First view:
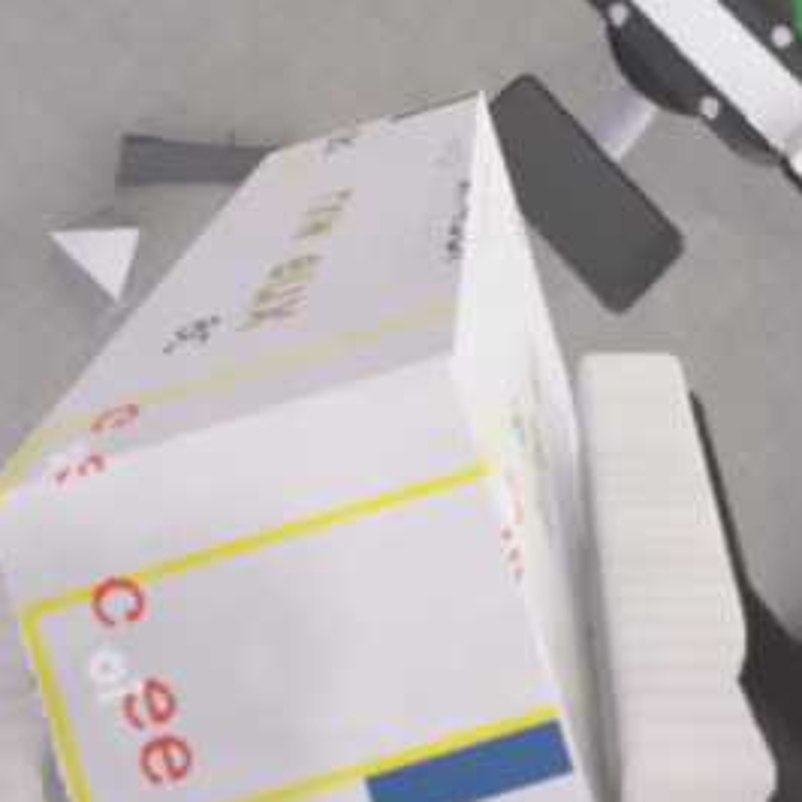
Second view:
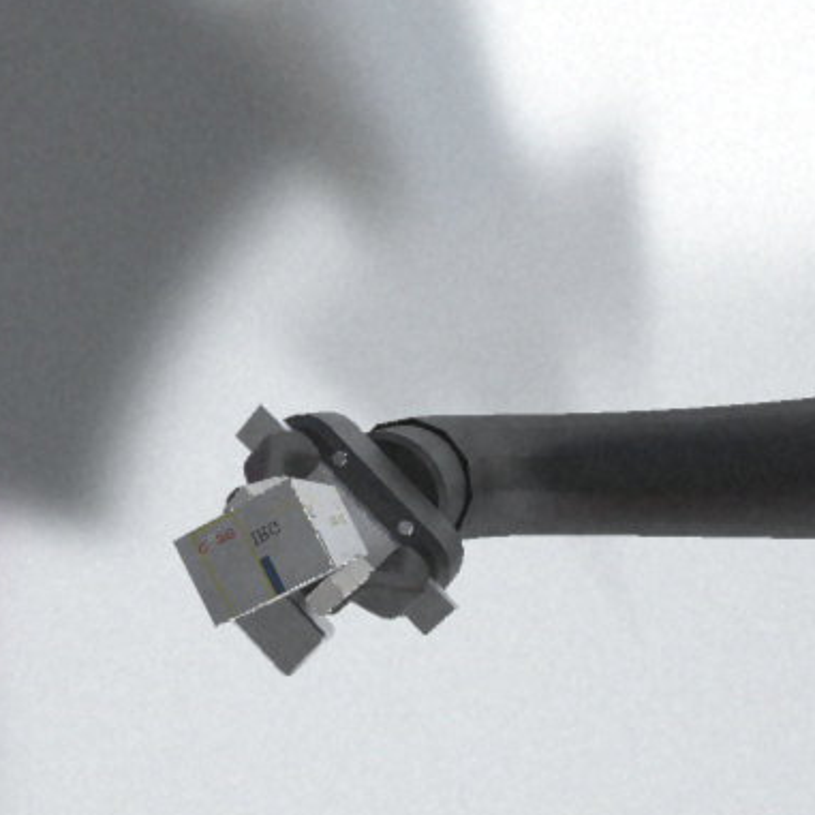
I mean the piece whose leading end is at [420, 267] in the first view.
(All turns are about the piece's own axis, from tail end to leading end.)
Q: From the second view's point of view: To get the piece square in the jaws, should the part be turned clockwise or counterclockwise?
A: Counterclockwise
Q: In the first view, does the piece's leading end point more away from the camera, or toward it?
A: Away
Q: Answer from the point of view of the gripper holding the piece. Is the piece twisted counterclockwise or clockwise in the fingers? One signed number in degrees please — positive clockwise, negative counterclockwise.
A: -17
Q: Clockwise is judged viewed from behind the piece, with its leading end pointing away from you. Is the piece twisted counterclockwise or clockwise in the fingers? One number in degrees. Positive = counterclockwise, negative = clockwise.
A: 17
